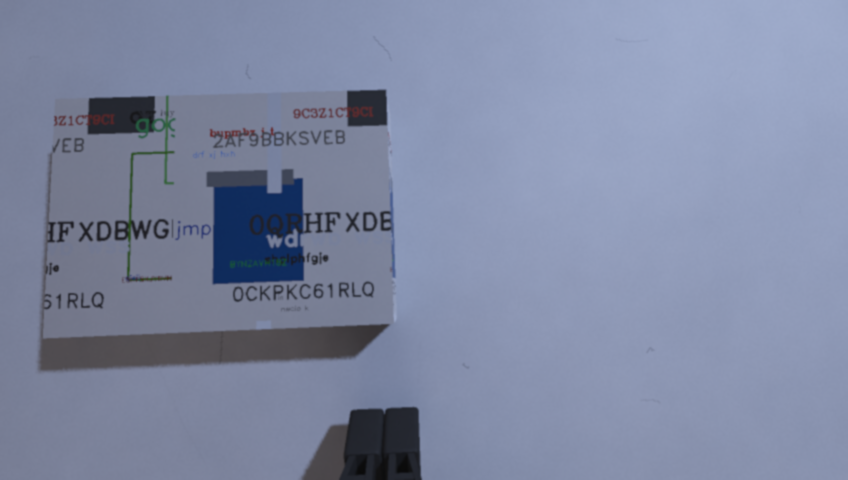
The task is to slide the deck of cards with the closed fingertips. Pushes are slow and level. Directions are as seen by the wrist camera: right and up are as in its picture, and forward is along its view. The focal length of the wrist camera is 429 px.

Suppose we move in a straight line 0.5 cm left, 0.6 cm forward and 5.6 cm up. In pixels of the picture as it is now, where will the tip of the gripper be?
(372, 240)

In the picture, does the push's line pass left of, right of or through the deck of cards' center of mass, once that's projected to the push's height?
Right of it

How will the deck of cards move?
It slides, and turns counterclockwise by about 25° (seen from above).
